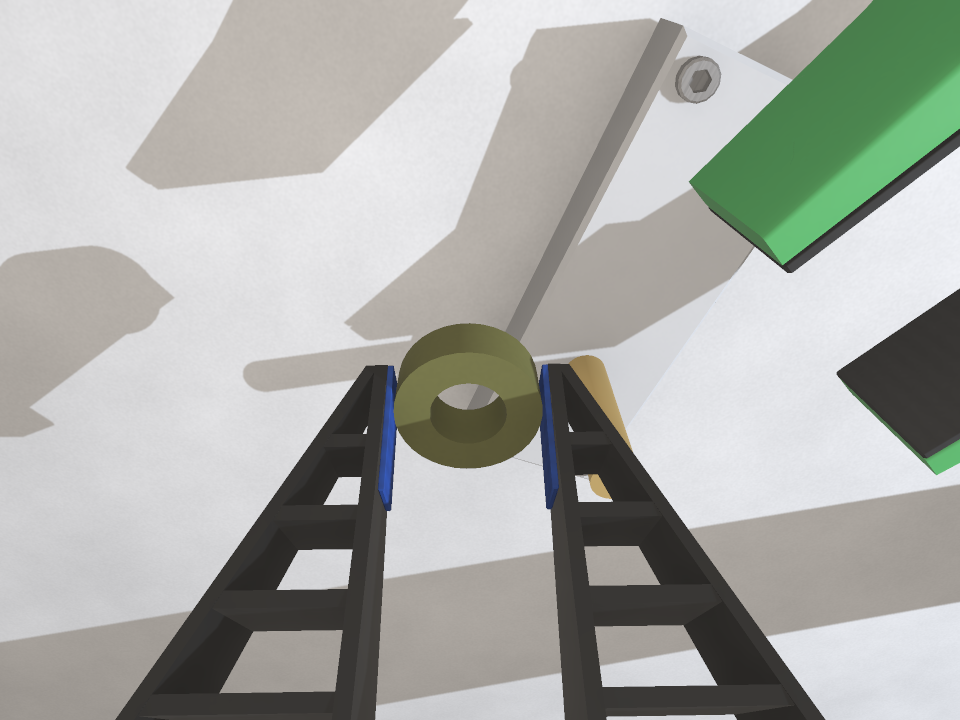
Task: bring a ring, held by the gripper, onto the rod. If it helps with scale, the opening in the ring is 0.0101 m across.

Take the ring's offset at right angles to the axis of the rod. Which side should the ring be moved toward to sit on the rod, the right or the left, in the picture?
right
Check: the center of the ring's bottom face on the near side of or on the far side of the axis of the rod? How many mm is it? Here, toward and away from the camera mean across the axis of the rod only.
Near side, 25 mm
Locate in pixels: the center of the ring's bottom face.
[468, 381]
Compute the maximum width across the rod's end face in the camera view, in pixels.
51 px
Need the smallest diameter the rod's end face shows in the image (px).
35 px
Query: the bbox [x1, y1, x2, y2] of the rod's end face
[590, 462, 640, 498]
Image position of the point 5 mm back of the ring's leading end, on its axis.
[468, 403]
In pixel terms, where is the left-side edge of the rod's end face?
[590, 484]
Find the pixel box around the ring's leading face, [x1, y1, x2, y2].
[399, 322, 537, 434]
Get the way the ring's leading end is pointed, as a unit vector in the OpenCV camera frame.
[-0.02, -0.56, 0.83]
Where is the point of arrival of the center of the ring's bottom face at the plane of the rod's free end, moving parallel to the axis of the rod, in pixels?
[468, 377]
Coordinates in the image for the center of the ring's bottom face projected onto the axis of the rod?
[617, 486]
